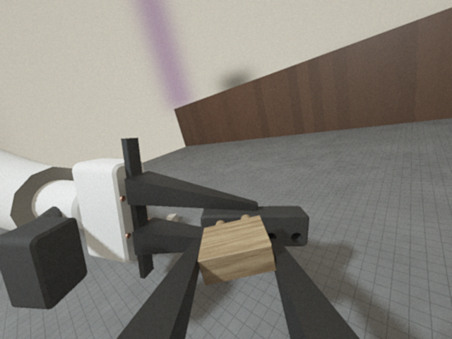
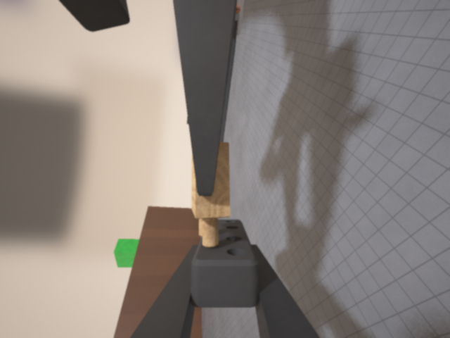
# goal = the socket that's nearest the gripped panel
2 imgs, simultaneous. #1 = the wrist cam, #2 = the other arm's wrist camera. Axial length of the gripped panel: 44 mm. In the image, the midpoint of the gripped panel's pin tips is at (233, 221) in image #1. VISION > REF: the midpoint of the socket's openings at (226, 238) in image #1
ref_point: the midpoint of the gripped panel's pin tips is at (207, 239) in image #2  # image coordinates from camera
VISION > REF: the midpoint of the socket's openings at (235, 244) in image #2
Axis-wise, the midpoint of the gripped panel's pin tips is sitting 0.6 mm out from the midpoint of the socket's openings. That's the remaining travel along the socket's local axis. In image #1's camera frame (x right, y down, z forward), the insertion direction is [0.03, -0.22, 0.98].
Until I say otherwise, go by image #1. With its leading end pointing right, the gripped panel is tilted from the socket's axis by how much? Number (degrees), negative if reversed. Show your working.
Leading end at (233, 221)
30 mm back along its center line: (235, 247)
If it were straight, that would be at (233, 248)
The difference has a component of 1.9 px right
At about 1.84 px/mm, that's 1.9 / 1.84 = 1.0 mm
Its tail end leans asin(1.0 / 30) = 2° that way, so its leading end points left
=> -2

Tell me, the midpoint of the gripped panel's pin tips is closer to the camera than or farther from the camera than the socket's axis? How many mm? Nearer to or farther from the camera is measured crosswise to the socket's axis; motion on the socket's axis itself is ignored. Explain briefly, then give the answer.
Image #1: leading end at (233, 221), socket at (226, 238)
Image #2: leading end at (207, 239), socket at (235, 244)
Let g be the gap along the axis, d the offset away from image #1's camera, and s the offset to the right in image #1
s ≈ 4.5 mm
In image #1 it looks -10.8 mm out along the axis: 0.53 g + 0.85 d - 0.02 s = -10.8
In image #2 it looks 1.9 mm out along the axis: 0.95 g + 0.01 d + 0.31 s = 1.9
Solving: g = 0.7 mm, d = -13.0 mm
=> 13.0 mm closer

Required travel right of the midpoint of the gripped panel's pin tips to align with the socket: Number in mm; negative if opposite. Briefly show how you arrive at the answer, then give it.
Leading end at (233, 221), socket at (226, 238)
Gap along the axis ≈ 0.6 mm
Pushed straight in, it lands at (233, 221)
Its miss has a component of 6.4 px right
Scale that way ≈ 1.41 px/mm
Offset = 6.4 / 1.41 = 4.5 mm
=> -4.5

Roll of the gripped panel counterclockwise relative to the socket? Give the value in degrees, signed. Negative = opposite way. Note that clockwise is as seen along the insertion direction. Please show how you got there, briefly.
Across its leading end, its midline runs from (216, 225) to (250, 217)
Matched to the socket, that would run from (215, 222) to (250, 221)
So it's rolled about 12° counterclockwise
=> +12

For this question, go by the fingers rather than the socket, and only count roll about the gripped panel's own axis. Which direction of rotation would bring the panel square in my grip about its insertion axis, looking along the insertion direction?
Clockwise

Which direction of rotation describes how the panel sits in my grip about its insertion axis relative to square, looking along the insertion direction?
Counterclockwise

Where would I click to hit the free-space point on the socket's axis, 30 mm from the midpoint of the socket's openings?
(225, 268)

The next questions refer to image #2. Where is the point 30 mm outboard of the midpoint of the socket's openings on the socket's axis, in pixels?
(234, 178)

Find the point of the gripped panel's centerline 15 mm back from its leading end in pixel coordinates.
(207, 208)

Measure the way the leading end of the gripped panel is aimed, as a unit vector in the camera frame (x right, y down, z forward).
[0.01, 1.00, -0.09]

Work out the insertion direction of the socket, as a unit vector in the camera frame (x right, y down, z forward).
[0.00, 1.00, -0.06]

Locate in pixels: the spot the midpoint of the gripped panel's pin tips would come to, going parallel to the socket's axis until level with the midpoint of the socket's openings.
(207, 241)
